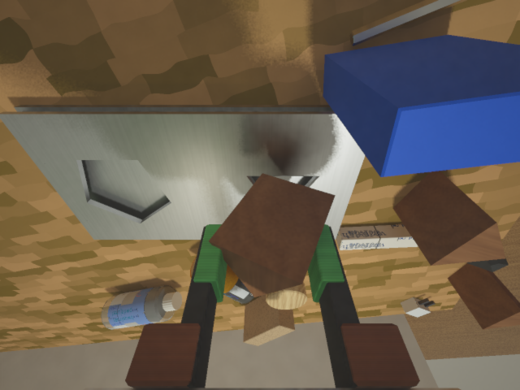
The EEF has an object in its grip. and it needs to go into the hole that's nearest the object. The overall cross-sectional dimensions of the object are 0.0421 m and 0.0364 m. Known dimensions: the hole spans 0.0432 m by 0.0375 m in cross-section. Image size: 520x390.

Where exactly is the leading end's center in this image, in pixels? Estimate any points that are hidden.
(294, 199)

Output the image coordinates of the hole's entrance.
(281, 192)

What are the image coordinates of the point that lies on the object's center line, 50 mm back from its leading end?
(254, 271)

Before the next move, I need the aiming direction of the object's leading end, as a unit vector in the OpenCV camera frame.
[0.45, -0.62, 0.64]

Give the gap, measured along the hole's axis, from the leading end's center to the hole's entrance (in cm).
1.75 cm

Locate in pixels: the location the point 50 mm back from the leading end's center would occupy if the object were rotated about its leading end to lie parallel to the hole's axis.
(309, 279)

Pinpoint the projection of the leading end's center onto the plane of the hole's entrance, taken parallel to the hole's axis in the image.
(291, 181)

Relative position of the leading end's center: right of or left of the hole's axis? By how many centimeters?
right, 0.73 cm

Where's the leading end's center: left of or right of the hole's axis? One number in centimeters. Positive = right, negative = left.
0.73

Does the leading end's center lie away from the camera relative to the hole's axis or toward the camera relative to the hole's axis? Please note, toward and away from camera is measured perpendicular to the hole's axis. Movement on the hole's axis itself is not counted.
toward

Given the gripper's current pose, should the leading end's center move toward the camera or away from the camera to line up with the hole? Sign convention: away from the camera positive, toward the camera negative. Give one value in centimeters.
0.80

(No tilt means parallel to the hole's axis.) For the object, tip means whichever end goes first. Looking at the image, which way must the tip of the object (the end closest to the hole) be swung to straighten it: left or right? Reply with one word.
left

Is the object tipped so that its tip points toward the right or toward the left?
Its tip points toward the right.

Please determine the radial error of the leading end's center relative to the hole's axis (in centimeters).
1.09 cm
